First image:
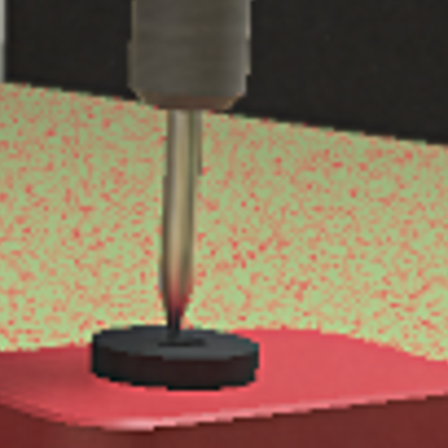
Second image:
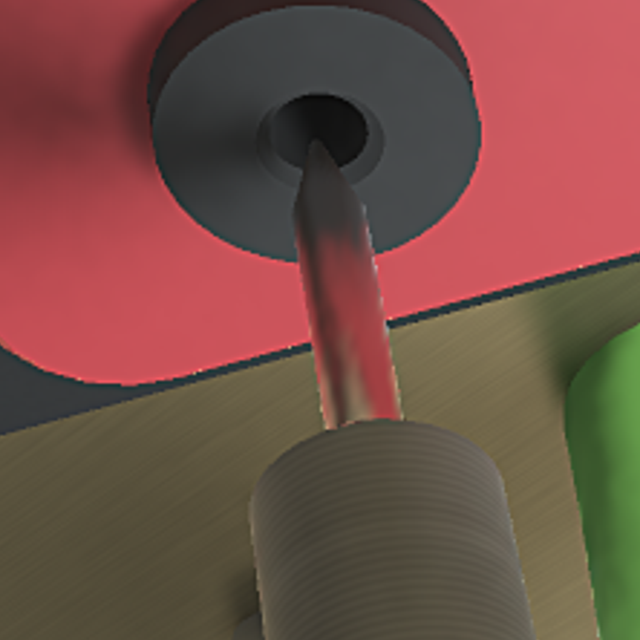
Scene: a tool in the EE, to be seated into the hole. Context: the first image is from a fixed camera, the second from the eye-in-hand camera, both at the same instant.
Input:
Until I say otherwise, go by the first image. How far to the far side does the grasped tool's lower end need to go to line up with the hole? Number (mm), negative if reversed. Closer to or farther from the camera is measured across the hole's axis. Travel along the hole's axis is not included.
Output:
0.0
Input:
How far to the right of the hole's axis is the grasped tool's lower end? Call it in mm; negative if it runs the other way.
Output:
-0.3
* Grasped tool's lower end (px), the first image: (173, 340)
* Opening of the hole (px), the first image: (175, 341)
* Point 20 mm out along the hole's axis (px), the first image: (185, 165)
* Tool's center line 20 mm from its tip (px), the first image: (182, 164)
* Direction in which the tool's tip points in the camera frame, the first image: [-0.06, 0.98, 0.20]
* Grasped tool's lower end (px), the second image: (316, 143)
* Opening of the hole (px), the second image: (320, 142)
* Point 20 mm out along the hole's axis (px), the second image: (362, 388)
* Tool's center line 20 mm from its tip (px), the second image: (358, 389)
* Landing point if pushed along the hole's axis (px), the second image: (316, 141)
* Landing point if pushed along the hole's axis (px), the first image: (172, 341)
